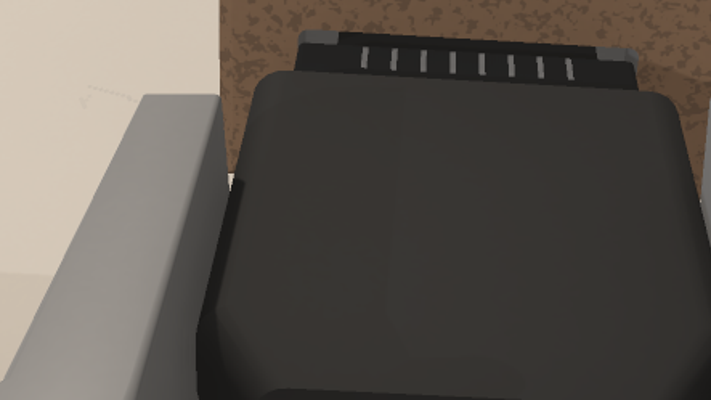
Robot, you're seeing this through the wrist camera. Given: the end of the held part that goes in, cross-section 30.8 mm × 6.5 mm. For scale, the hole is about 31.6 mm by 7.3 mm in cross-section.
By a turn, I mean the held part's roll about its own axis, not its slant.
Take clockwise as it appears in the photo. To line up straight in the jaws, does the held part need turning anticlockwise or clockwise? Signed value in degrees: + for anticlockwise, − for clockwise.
+4
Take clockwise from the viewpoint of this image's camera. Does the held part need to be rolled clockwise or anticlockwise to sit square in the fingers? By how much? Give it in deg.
Anticlockwise, 4°
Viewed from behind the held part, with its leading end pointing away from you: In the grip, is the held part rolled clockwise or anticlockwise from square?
Clockwise
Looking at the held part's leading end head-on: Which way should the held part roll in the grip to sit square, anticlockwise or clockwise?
Clockwise
